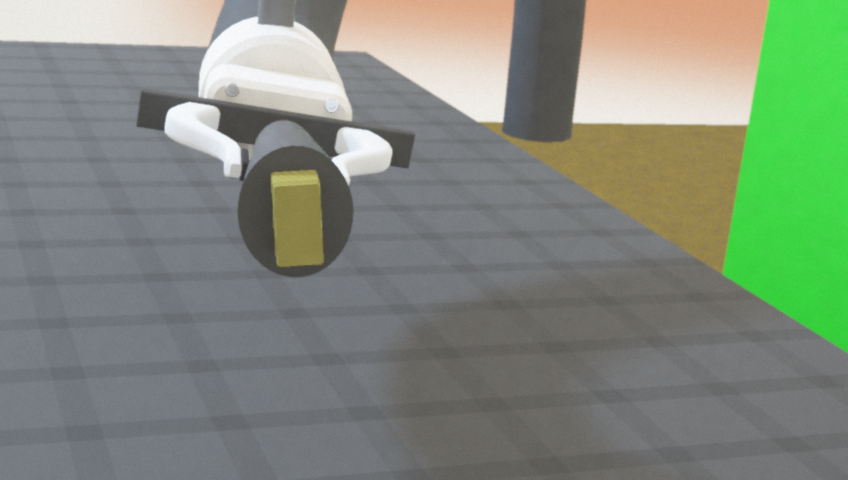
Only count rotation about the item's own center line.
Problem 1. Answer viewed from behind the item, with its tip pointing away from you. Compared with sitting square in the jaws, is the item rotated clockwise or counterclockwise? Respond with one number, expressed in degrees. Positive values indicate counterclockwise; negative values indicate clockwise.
-12
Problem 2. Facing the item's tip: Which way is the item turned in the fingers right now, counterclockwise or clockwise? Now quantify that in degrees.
12 degrees counterclockwise
